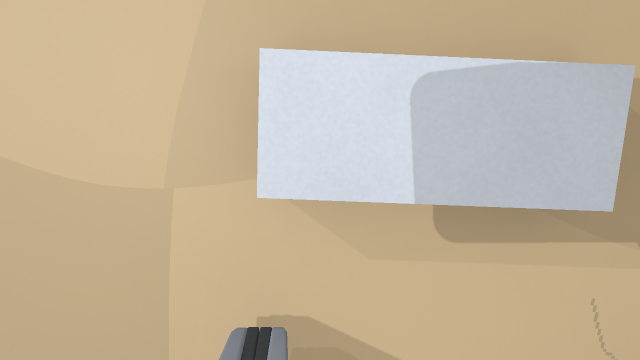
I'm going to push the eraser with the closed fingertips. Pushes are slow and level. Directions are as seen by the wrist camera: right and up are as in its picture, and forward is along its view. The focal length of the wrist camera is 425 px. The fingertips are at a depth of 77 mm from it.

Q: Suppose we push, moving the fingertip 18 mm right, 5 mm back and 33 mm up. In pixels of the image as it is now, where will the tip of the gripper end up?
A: (361, 153)

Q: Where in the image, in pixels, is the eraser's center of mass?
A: (431, 130)

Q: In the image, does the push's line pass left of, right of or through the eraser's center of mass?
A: Left of it

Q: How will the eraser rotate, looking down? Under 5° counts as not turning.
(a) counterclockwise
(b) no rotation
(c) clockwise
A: c

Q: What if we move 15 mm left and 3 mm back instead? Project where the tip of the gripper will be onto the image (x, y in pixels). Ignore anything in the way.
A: (175, 340)
